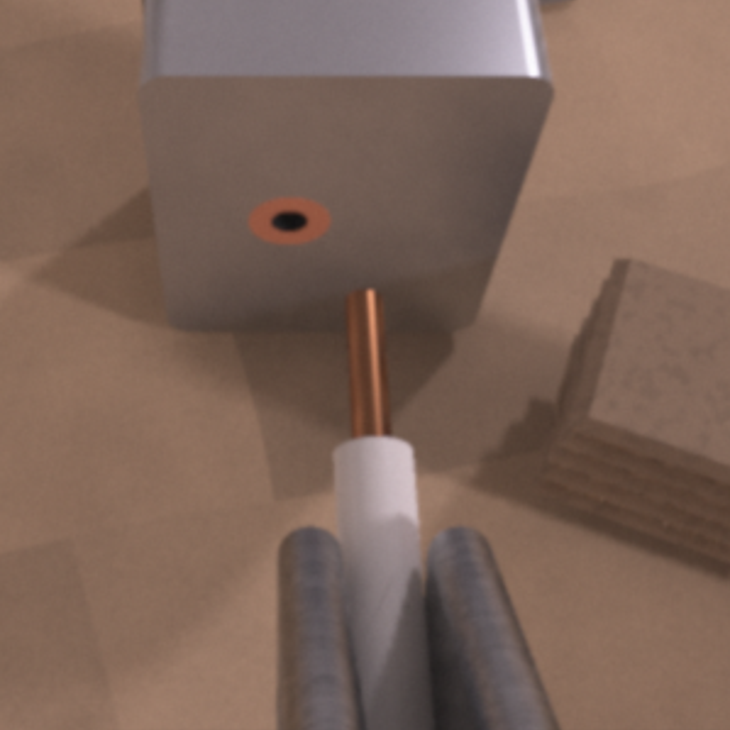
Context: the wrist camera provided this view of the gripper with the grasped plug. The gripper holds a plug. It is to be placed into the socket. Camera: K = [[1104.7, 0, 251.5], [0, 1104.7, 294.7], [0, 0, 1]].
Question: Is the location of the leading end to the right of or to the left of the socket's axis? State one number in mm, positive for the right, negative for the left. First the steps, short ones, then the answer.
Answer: Leading end at (363, 295), socket at (289, 221)
Gap along the axis ≈ 17.3 mm
Pushed straight in, it lands at (355, 165)
Its miss has a component of 68.2 px to the right
Scale that way ≈ 8.45 px/mm
Offset = 68.2 / 8.45 = 8.1 mm
Answer: 8.1

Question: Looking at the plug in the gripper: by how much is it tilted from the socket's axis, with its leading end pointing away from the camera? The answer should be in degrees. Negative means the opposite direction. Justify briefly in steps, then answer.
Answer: Leading end at (363, 295)
30 mm back along its center line: (380, 573)
If it were straight, that would be at (380, 573)
The difference has a component of 0.0 px nearer to the camera
At about 3.22 px/mm, that's 0.0 / 3.22 = 0.0 mm
Its back end leans asin(0.0 / 30) = 0° that way
Answer: 0

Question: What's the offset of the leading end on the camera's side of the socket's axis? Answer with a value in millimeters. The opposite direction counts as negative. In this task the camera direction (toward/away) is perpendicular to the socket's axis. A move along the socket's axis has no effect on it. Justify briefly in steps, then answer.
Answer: Leading end at (363, 295), socket at (289, 221)
Gap along the axis ≈ 17.3 mm
Pushed straight in, it lands at (355, 165)
Its miss has a component of 53.0 px nearer to the camera
Scale that way ≈ 4.98 px/mm
Offset = 53.0 / 4.98 = 10.6 mm
Answer: 10.6

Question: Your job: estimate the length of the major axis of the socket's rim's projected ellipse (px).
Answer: 38

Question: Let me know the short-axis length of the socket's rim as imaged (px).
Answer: 21

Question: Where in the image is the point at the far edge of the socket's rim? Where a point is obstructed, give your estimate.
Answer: (290, 232)

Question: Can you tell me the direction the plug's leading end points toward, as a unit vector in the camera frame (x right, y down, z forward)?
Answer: [0.00, -0.86, 0.51]

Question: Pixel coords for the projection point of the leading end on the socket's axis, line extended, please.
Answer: (292, 345)

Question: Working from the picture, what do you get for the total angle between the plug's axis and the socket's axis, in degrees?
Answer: 0

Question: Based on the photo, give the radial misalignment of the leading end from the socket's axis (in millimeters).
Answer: 13.4
